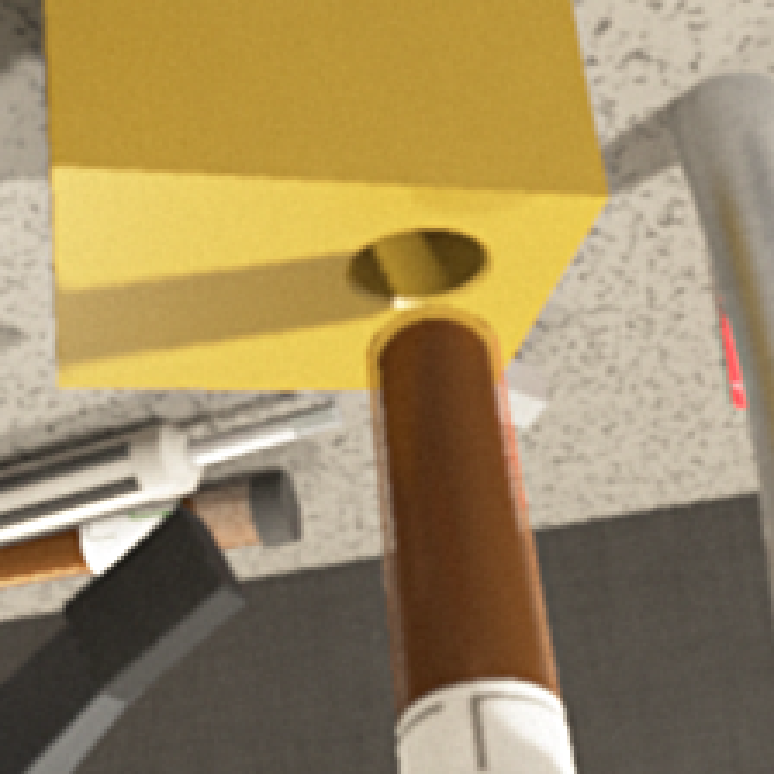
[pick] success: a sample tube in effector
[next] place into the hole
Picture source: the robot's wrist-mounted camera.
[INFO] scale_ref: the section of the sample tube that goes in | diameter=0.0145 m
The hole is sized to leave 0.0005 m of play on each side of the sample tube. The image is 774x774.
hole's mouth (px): (419, 269)
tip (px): (432, 350)
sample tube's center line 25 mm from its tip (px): (455, 531)
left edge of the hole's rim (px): (351, 278)
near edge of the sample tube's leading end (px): (426, 305)
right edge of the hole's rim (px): (487, 260)
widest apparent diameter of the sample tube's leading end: 120 px
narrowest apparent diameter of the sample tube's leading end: 86 px
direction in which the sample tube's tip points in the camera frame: [-0.13, -0.80, 0.59]
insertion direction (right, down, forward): [-0.14, -0.94, 0.31]
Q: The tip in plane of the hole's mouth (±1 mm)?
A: no
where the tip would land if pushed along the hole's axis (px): (420, 261)
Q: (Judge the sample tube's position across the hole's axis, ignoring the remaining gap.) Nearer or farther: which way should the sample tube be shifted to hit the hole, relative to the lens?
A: Farther
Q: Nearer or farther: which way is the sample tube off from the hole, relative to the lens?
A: Nearer
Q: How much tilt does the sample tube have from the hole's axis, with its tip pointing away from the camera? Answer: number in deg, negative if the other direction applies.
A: 18
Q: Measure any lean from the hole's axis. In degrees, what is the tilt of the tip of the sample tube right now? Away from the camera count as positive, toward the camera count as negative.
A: +18°
